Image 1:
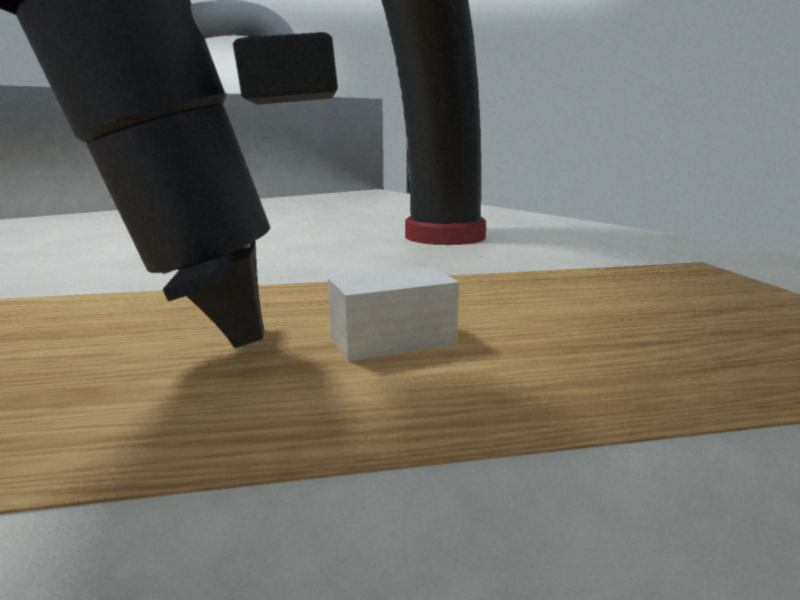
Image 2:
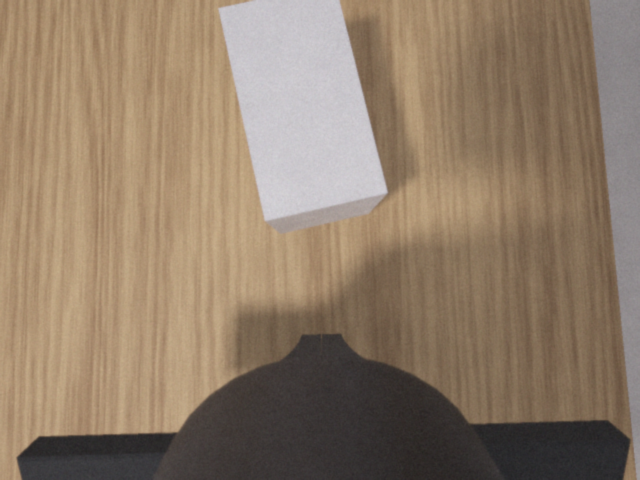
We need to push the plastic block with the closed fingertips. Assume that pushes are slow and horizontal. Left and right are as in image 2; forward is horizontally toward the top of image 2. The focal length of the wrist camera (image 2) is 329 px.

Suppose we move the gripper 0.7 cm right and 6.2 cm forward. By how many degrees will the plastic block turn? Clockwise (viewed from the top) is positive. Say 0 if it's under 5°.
-8
